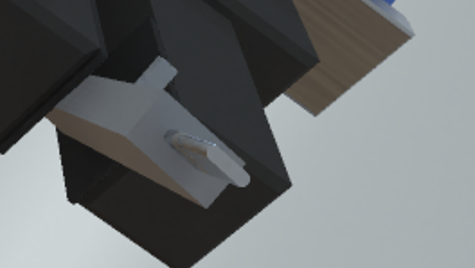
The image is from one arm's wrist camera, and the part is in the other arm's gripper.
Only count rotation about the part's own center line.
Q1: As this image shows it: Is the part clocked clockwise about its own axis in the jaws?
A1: yes
